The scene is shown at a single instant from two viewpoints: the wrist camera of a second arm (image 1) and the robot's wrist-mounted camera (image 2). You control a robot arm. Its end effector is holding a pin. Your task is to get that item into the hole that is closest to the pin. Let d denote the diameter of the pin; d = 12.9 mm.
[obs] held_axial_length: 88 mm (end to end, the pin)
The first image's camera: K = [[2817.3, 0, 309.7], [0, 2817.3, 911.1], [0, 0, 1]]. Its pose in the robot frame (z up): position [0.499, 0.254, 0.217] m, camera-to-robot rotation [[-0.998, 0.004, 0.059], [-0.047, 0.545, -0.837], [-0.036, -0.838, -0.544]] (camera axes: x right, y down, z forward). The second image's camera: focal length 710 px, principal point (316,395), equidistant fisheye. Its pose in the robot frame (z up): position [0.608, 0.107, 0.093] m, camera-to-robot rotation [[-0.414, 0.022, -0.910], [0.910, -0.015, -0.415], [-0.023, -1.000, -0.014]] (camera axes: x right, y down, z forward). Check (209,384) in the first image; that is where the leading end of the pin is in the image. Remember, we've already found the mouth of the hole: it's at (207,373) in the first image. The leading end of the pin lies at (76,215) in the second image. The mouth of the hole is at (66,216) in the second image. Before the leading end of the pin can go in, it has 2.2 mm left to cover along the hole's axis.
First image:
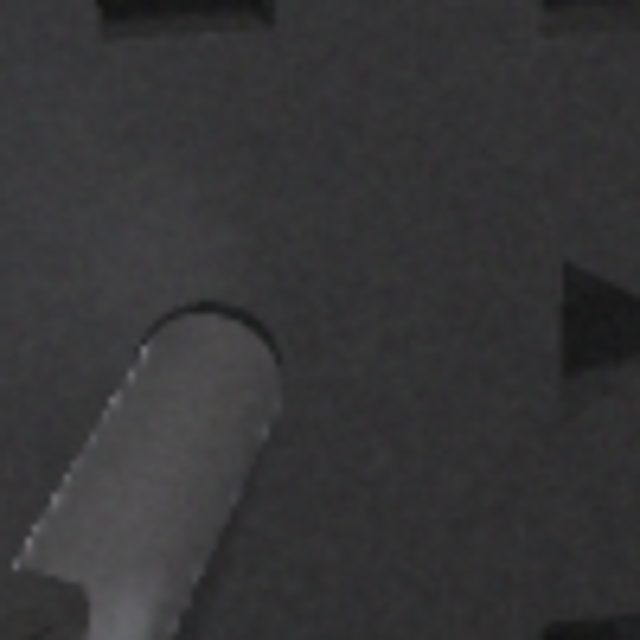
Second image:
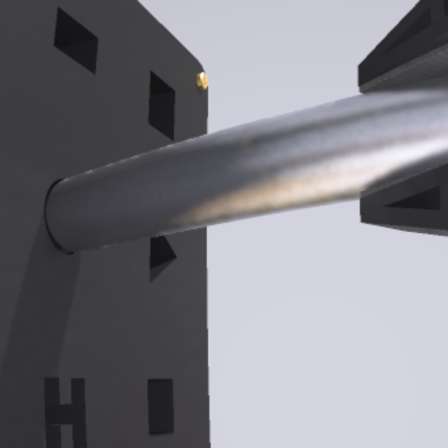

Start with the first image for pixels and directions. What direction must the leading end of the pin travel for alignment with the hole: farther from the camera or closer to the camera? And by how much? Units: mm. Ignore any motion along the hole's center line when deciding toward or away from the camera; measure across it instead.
Closer, 0.1 mm
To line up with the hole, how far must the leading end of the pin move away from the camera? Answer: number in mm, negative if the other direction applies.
-0.1
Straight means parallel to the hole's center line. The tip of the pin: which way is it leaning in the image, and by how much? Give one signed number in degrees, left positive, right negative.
-18°
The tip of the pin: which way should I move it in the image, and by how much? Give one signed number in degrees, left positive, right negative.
18°
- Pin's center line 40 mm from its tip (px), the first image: (95,595)
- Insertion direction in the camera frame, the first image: [-0.13, -0.54, 0.83]
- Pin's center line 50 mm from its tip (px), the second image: (331,153)
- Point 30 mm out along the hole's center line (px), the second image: (229,194)
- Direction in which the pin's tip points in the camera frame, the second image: [-0.84, 0.00, 0.54]
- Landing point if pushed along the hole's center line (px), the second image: (65,216)
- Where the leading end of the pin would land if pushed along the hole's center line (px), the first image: (206,374)
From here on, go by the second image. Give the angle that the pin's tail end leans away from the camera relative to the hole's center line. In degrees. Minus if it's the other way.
-18
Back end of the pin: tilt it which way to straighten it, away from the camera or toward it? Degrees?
Away from the camera, 18°
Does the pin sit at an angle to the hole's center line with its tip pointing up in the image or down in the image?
Down
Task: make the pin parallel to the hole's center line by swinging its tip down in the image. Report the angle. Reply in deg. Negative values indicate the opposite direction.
-4
